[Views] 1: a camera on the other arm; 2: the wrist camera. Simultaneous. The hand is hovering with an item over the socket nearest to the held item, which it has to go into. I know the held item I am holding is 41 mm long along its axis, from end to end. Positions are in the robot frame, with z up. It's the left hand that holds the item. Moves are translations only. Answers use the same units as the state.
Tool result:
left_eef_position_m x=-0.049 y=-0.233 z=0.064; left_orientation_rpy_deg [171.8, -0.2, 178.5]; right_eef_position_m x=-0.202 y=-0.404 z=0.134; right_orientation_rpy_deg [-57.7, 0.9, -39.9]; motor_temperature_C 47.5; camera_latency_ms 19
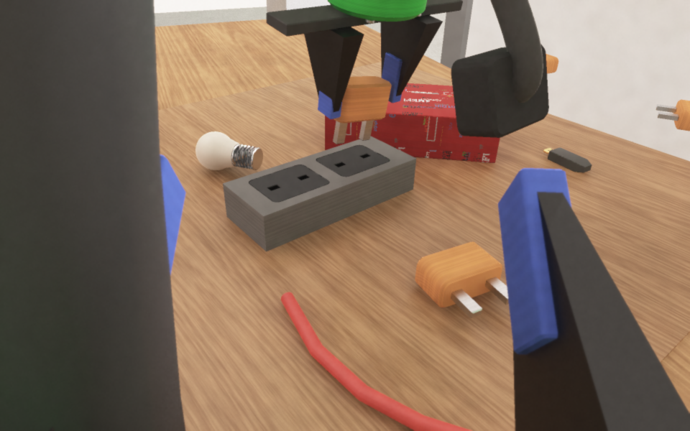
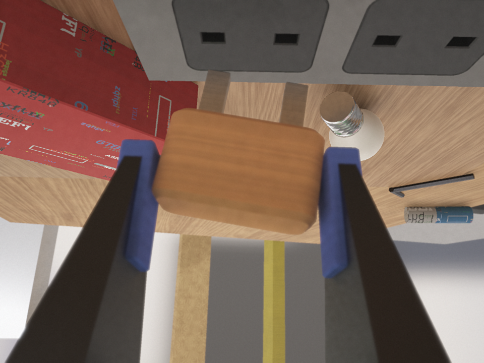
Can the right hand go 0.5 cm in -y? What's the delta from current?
x=0.000 y=-0.005 z=0.000
